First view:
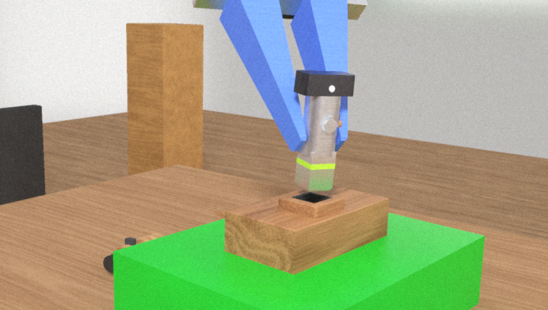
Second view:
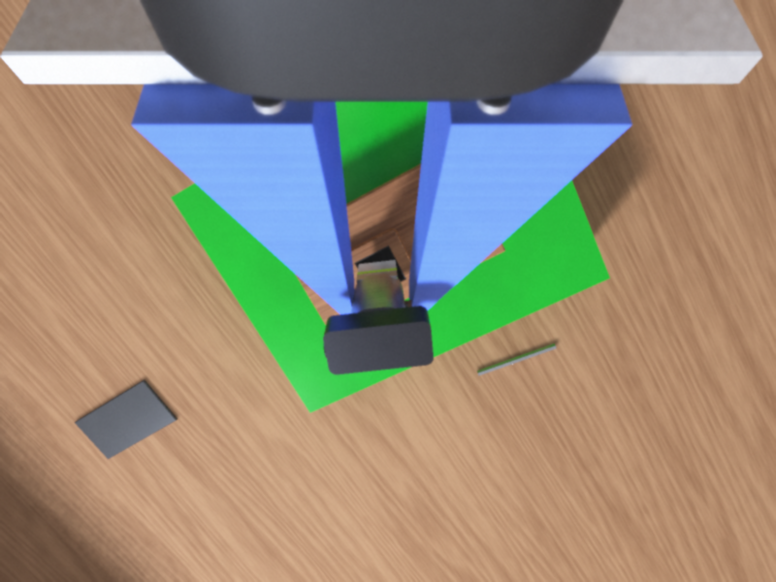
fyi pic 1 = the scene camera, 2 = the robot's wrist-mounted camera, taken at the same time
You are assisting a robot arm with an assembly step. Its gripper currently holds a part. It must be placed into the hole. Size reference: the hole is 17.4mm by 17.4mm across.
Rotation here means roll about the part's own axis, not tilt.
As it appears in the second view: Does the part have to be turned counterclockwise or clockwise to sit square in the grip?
Clockwise

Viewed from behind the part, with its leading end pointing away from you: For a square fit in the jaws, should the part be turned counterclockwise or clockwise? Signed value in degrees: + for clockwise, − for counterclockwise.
7
